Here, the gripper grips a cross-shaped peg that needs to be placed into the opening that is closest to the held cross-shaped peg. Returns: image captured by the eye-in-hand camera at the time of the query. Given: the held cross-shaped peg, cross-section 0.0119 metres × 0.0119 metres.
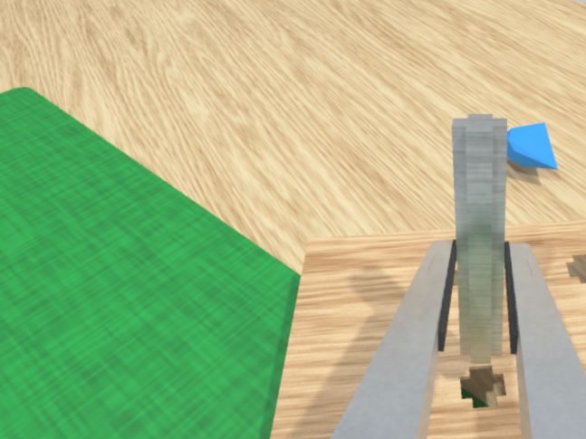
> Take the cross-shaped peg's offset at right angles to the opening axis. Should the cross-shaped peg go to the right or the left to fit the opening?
It should go to the right.
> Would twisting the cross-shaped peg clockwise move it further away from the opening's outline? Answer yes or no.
Yes
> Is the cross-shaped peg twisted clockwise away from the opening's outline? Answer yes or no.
Yes
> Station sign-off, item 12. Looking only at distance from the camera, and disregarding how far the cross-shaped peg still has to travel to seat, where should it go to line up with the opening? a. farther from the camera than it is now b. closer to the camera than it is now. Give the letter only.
b
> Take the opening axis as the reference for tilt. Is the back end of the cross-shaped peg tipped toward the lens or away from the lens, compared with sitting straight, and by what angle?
Away from the lens, 15°
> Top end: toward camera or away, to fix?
toward
